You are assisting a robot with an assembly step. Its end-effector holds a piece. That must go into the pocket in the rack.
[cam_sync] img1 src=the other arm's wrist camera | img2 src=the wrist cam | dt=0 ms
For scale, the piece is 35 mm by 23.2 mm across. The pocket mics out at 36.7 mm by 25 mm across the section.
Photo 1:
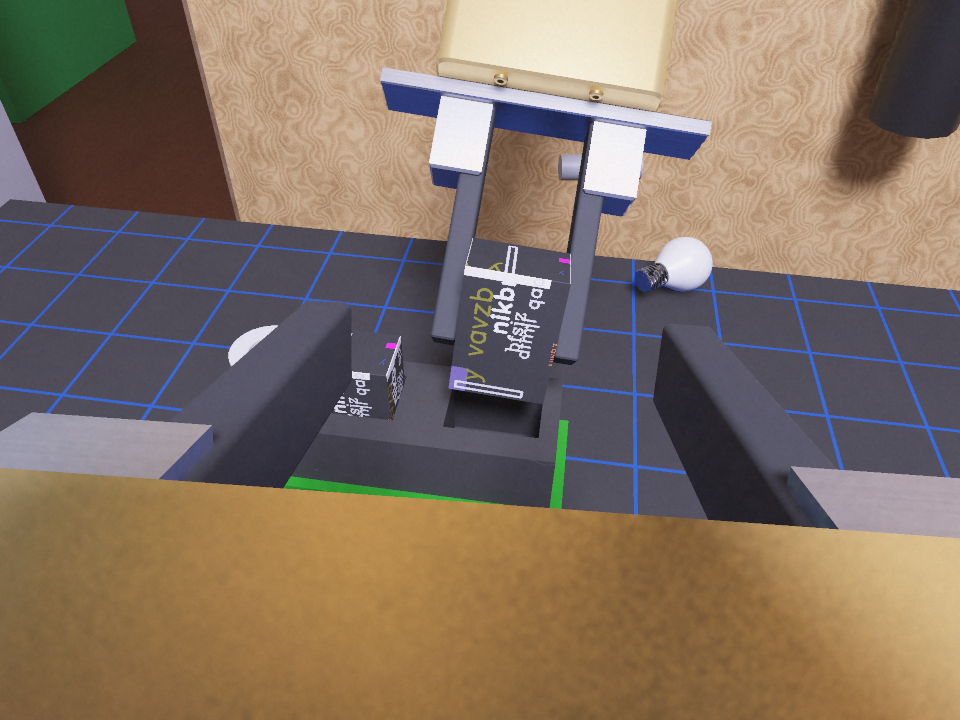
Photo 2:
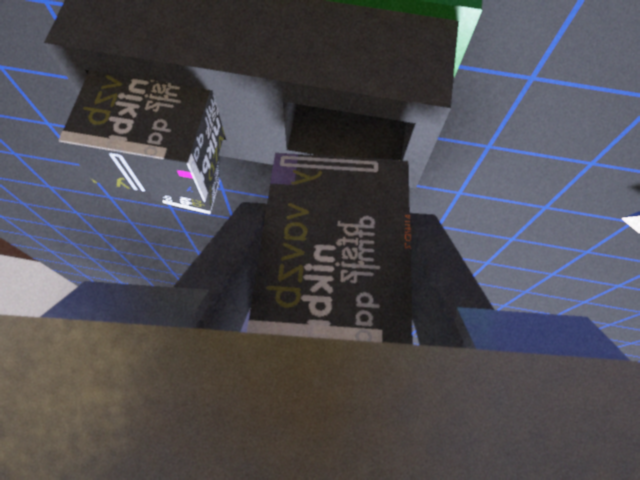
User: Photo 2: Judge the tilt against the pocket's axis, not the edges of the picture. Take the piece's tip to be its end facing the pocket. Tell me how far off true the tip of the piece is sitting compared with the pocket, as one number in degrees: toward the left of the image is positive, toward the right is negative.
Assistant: 5°

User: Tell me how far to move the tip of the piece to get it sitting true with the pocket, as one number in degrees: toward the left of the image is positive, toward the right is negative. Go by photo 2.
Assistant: -5°

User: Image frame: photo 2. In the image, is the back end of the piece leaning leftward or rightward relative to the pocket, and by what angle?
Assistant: Rightward, 5°

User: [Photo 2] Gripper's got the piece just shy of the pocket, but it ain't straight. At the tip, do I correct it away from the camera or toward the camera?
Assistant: Toward

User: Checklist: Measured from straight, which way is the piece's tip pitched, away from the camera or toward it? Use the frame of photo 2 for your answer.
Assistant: The tip is pitched 10° away from the camera.

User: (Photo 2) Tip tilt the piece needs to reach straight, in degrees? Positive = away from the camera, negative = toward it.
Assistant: -10°

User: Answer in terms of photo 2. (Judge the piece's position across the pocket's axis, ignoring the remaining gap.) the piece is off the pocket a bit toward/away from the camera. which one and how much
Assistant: toward, 1.0 mm

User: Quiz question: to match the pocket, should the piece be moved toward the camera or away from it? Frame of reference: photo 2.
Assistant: Away from it

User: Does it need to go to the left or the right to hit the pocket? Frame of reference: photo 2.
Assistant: left

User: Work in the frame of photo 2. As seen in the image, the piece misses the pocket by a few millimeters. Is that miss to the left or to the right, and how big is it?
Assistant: To the right, 0.7 mm

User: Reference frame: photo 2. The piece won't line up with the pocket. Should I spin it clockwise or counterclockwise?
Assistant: Spin it 2° clockwise.

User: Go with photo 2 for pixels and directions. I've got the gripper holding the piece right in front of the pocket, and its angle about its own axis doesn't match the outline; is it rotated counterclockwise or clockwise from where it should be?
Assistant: It's rotated 2° counterclockwise from where it should be.

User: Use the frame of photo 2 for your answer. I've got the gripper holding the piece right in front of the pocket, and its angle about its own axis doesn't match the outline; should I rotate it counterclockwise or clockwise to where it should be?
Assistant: Rotate it 2° clockwise.
